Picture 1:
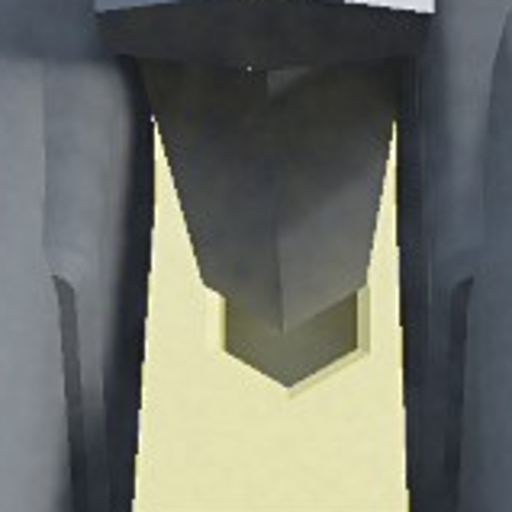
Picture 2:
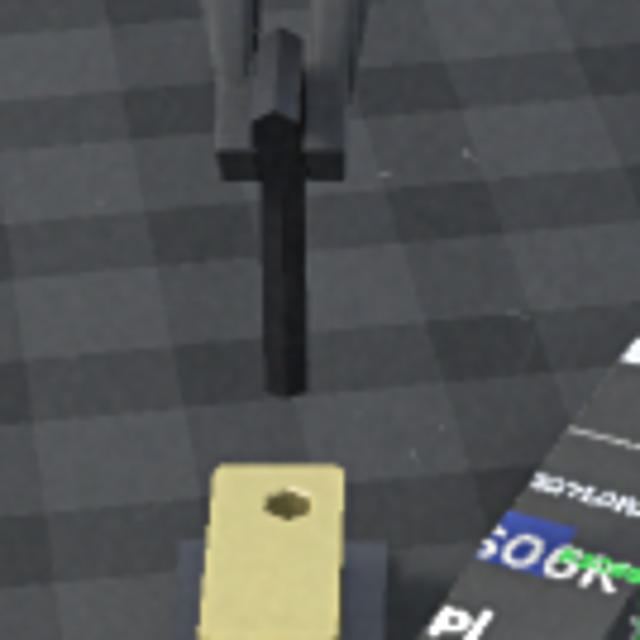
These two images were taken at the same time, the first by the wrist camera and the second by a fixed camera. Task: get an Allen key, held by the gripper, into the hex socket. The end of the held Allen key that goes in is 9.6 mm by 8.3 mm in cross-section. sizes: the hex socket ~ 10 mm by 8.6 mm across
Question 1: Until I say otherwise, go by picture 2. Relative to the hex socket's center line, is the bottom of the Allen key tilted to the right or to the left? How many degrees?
0 deg
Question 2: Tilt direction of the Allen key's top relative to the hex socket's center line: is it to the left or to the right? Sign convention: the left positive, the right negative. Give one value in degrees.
0
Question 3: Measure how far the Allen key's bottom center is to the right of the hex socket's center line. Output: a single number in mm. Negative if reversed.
0
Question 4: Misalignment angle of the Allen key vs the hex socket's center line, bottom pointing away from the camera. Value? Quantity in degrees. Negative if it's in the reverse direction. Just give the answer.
0
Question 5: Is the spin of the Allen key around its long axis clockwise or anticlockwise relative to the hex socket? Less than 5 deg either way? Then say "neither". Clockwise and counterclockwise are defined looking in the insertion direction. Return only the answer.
neither
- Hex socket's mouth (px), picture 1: (288, 307)
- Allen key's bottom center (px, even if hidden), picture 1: (284, 240)
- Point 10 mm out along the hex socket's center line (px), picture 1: (287, 286)
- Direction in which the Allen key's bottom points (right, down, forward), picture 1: [0.01, 0.23, 0.97]
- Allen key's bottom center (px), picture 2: (286, 387)
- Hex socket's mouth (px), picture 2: (288, 503)
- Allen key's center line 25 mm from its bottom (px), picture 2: (284, 279)
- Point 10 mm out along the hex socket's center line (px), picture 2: (288, 462)
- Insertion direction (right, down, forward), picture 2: [0.04, 0.74, 0.67]
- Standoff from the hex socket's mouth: 28 mm
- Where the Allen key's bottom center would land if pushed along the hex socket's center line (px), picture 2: (288, 503)
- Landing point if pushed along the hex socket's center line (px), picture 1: (288, 304)
